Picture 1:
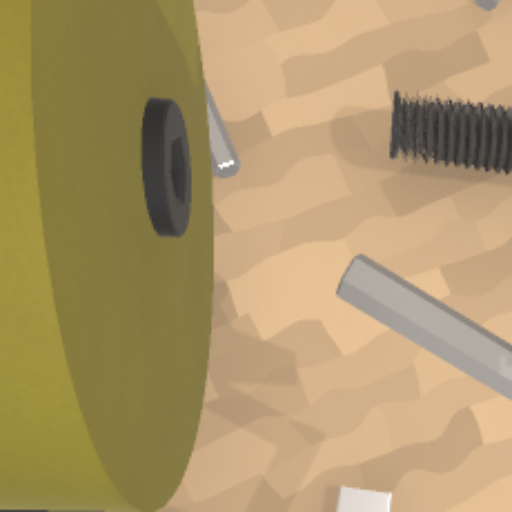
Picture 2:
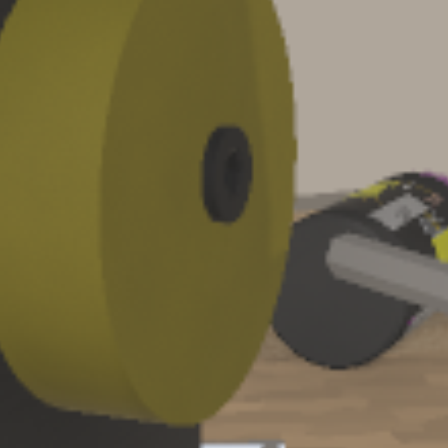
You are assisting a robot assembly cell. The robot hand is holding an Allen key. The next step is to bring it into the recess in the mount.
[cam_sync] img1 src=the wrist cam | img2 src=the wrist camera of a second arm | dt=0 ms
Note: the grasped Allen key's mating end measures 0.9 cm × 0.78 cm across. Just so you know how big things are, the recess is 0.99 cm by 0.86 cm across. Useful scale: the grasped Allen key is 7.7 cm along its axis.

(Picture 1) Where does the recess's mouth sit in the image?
(178, 170)
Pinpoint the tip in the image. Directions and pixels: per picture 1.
(346, 273)
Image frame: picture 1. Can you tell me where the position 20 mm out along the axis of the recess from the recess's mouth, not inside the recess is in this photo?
(307, 181)
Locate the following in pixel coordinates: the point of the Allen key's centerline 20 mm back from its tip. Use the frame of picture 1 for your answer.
(443, 331)
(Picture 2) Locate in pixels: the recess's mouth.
(234, 174)
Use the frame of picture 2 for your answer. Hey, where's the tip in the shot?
(340, 254)
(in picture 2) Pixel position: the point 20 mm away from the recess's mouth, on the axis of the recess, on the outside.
(325, 180)
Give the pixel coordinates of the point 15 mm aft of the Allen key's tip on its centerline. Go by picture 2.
(394, 271)
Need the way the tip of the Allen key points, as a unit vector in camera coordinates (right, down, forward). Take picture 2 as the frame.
[-0.60, -0.20, 0.78]
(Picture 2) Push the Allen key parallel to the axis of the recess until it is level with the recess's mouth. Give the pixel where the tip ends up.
(216, 243)
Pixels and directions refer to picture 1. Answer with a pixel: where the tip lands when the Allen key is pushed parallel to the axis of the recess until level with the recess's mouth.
(191, 263)
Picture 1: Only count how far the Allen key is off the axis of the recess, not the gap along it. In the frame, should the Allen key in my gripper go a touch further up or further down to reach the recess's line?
up
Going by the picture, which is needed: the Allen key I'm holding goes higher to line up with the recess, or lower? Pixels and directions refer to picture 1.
higher
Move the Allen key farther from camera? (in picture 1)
No
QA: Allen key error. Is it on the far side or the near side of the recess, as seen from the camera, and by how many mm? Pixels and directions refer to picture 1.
Far side, 7.3 mm
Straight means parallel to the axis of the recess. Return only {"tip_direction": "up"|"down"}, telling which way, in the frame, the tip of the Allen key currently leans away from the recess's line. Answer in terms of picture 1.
{"tip_direction": "up"}
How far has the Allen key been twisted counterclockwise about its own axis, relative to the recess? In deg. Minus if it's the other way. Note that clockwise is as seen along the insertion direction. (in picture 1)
5.2
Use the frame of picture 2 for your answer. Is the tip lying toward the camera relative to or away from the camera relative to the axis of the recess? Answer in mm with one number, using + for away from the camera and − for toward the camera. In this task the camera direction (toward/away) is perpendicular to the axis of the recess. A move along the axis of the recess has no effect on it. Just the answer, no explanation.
-7.3
